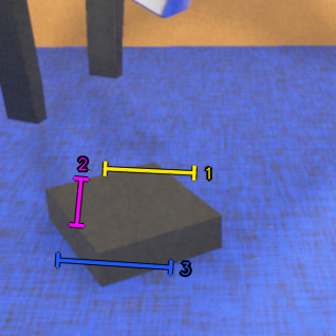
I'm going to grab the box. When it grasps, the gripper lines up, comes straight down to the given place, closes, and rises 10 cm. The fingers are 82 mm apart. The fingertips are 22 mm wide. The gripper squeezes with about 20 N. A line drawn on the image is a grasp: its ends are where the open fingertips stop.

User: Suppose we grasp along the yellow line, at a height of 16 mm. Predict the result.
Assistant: A finger catches its edge, and pushes it aside.
